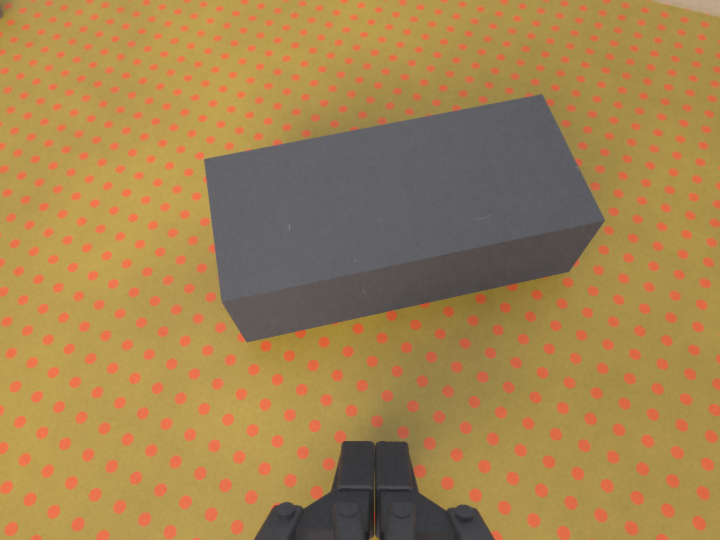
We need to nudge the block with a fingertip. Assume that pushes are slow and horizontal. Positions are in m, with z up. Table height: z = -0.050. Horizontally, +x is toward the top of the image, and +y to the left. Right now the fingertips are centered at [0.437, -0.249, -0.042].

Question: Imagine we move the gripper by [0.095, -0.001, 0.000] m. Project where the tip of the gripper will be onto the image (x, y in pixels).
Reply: [375, 197]

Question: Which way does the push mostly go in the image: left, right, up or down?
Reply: up

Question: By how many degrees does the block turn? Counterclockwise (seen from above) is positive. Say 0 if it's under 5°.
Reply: -25
